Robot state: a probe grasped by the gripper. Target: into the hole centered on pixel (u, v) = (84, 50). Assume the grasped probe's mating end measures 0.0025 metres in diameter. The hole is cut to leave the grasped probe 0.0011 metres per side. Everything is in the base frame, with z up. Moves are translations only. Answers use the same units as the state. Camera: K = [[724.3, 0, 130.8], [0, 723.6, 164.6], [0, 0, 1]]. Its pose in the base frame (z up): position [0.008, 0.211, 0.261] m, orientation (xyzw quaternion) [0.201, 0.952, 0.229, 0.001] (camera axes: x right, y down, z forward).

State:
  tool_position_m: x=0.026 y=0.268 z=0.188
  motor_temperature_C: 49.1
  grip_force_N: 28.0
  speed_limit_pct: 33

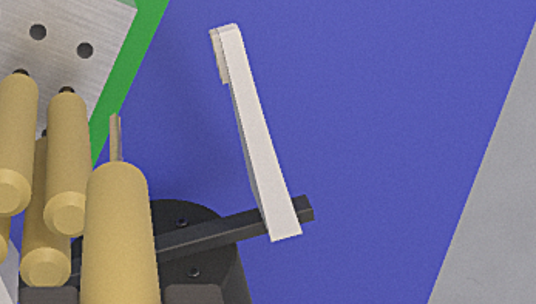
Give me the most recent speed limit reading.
33%

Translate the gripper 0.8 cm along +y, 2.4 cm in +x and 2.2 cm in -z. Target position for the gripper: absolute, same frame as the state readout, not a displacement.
x=0.050 y=0.276 z=0.166
